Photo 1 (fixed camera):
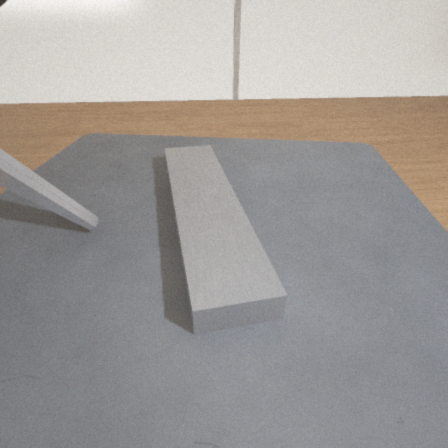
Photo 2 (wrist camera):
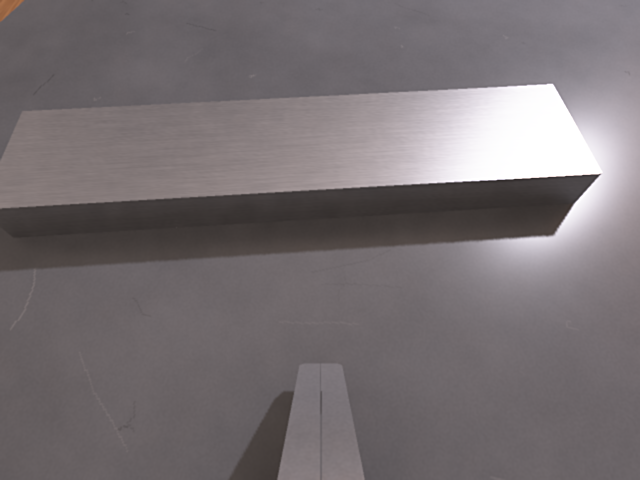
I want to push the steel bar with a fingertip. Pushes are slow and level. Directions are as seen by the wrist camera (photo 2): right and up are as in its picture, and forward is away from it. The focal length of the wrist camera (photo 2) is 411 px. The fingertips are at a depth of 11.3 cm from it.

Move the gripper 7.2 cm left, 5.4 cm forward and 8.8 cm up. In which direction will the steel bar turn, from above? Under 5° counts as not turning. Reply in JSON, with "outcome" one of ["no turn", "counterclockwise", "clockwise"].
{"outcome": "clockwise"}

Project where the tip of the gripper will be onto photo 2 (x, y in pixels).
[143, 109]

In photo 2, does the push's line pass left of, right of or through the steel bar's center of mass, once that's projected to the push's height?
Left of it
